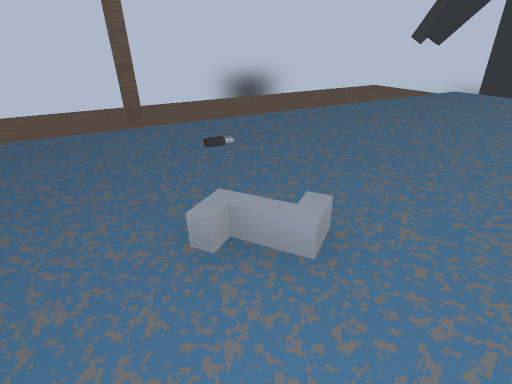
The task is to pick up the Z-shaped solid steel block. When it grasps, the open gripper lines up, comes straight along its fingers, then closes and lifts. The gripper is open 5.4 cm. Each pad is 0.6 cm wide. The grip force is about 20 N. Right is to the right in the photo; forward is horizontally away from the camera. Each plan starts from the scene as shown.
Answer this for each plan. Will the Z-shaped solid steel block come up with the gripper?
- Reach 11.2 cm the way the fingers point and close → Yes.
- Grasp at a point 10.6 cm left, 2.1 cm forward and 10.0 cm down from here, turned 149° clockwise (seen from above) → No.
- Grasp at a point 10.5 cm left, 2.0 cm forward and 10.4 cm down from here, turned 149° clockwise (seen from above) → No.
